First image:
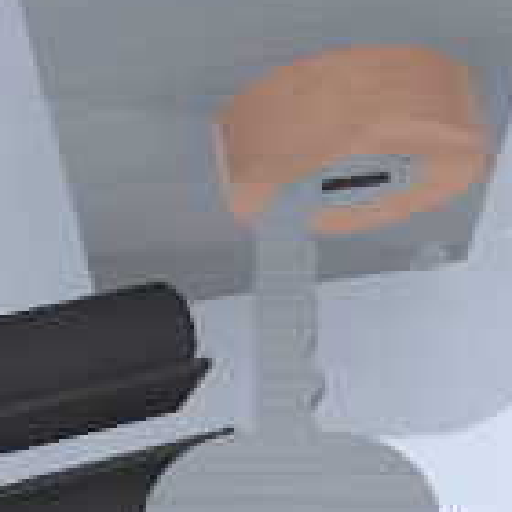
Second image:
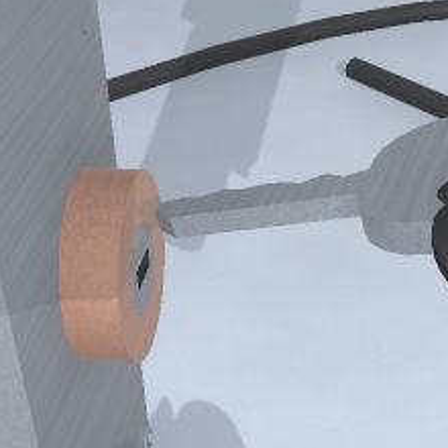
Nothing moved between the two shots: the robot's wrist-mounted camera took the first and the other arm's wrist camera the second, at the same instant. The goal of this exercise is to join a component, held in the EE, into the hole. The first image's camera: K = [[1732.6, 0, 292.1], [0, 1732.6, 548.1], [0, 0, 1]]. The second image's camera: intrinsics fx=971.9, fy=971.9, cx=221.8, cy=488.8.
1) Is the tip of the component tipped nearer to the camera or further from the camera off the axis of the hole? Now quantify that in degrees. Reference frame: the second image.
16° further
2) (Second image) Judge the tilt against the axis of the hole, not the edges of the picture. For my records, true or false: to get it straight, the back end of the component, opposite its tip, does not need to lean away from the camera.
False
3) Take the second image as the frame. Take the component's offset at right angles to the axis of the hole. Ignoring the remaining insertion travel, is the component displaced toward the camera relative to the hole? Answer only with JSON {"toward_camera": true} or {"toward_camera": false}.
{"toward_camera": true}
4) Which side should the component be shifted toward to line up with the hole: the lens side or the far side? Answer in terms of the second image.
the far side
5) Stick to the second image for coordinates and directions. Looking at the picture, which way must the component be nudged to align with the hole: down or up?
Down
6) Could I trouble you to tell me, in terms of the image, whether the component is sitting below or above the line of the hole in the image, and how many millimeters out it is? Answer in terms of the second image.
Above, 6.5 mm
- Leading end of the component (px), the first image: (292, 191)
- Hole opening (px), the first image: (355, 181)
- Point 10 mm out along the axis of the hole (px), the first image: (373, 277)
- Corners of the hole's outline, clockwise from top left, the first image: (321, 180), (390, 170), (388, 182), (320, 192)
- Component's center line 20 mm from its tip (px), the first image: (292, 379)
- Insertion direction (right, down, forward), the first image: [-0.16, -0.97, 0.20]
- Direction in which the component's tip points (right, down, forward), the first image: [0.00, -0.89, 0.46]
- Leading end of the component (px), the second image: (160, 217)
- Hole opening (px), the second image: (143, 268)
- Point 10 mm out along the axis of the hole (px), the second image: (215, 272)
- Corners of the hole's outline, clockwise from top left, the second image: (147, 245), (149, 264), (138, 291), (136, 272)
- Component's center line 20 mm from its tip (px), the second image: (316, 196)
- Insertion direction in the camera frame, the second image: [-0.98, -0.09, 0.15]
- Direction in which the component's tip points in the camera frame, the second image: [-0.90, -0.01, 0.44]
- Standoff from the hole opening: 5.1 mm
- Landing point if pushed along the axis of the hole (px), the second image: (120, 215)
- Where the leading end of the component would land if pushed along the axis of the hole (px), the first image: (283, 139)
